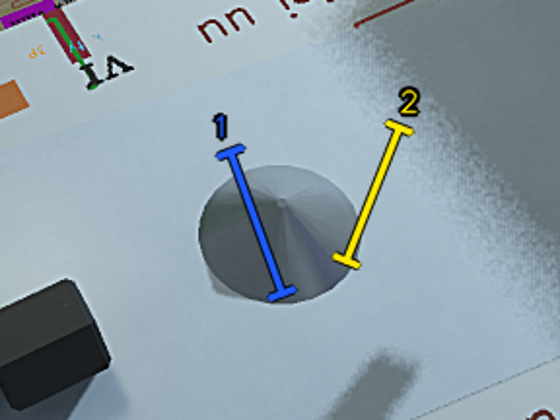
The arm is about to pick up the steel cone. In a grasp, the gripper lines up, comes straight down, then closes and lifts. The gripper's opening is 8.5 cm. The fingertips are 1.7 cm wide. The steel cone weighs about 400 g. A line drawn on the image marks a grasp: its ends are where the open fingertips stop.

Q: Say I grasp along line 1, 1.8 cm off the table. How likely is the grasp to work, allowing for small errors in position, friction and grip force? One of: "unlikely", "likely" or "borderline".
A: unlikely
